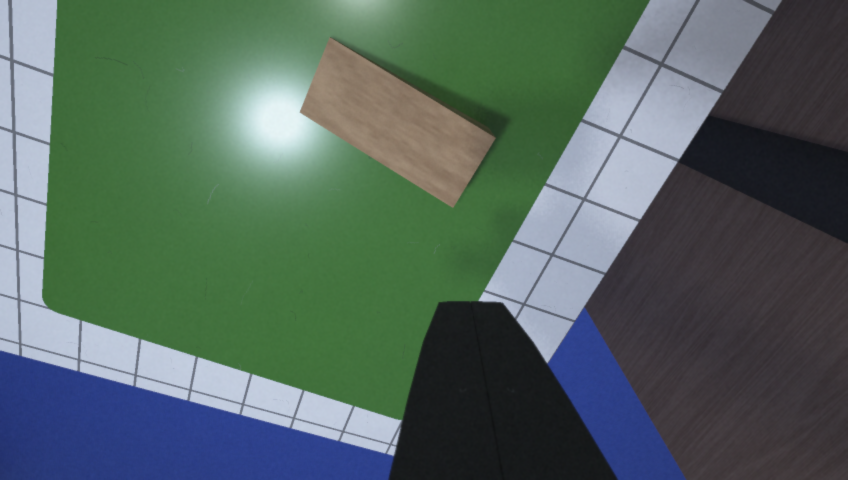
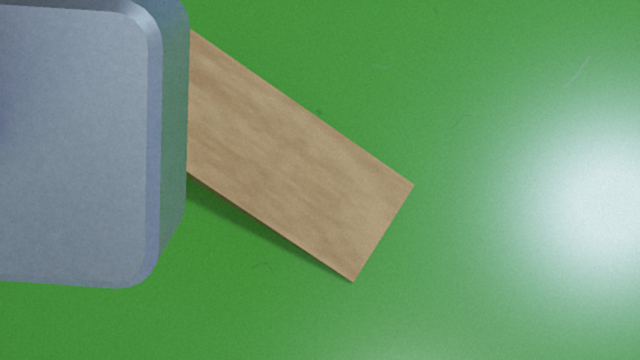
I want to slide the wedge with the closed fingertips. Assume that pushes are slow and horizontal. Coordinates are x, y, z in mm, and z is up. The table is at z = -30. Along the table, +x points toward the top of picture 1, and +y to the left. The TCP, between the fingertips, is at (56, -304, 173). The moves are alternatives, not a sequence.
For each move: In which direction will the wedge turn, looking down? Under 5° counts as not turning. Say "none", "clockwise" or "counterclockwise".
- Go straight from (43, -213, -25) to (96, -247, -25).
clockwise
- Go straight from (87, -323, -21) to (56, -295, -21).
clockwise
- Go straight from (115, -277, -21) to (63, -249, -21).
counterclockwise
